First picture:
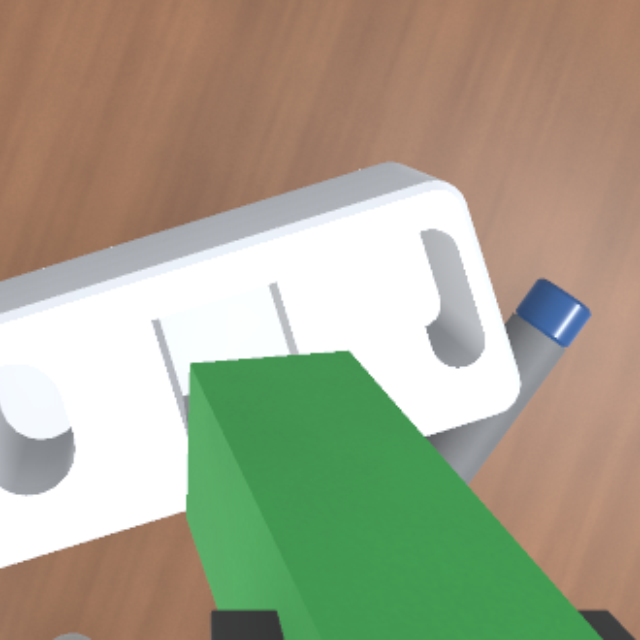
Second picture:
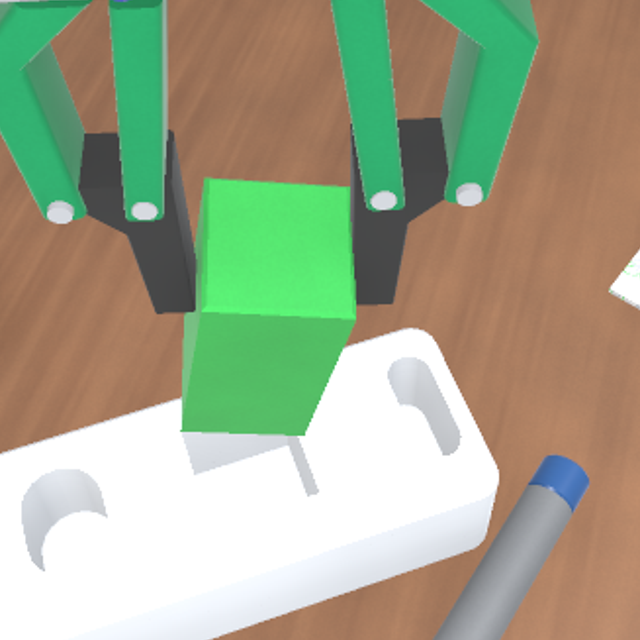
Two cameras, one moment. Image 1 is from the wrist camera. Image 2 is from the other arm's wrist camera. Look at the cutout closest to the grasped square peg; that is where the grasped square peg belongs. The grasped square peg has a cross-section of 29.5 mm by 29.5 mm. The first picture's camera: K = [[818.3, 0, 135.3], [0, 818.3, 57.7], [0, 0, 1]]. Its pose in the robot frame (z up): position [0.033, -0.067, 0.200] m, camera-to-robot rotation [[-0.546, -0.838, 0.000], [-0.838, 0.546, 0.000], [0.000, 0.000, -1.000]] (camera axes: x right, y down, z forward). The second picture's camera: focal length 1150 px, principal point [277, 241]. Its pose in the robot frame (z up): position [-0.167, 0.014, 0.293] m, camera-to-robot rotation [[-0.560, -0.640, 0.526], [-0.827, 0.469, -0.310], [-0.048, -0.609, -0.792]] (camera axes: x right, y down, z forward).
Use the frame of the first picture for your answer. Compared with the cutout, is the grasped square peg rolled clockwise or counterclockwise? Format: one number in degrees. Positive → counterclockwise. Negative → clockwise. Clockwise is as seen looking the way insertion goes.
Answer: -17
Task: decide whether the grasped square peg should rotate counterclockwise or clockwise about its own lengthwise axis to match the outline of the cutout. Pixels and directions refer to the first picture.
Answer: counterclockwise
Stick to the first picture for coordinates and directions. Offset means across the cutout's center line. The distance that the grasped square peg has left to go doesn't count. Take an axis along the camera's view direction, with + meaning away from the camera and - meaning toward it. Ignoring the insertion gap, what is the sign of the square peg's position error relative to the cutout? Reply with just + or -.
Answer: -
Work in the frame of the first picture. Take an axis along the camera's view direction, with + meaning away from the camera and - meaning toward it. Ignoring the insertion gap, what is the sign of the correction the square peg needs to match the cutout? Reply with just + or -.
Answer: +
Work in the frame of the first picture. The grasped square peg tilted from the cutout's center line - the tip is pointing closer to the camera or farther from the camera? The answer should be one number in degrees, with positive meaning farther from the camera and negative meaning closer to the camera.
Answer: -11
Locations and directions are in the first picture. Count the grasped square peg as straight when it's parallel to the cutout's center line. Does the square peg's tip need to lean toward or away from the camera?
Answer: It needs to lean away from the camera.
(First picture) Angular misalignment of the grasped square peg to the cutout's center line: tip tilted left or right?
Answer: left
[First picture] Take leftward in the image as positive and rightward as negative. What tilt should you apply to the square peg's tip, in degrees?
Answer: -7°
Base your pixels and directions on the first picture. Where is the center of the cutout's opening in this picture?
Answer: [233, 364]
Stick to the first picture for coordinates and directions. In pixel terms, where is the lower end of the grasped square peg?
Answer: [266, 430]
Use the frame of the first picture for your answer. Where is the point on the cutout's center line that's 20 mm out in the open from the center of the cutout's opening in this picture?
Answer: [245, 400]
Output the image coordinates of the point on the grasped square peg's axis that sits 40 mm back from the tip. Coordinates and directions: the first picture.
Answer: [366, 607]
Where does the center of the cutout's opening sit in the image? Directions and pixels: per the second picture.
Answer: [248, 461]
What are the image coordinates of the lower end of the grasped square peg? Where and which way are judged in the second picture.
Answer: [242, 377]
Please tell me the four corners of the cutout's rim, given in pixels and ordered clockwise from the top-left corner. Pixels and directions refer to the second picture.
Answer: [180, 431], [284, 398], [320, 493], [210, 529]
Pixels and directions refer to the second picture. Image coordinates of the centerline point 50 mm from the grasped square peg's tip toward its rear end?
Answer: [268, 283]
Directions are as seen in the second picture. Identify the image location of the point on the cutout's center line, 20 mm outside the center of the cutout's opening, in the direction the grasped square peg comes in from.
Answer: [243, 425]
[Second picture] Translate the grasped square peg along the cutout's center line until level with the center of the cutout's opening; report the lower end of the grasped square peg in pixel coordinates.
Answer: [253, 452]
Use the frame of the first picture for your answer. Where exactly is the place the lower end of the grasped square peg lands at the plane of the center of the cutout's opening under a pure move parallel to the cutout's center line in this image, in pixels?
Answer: [238, 352]
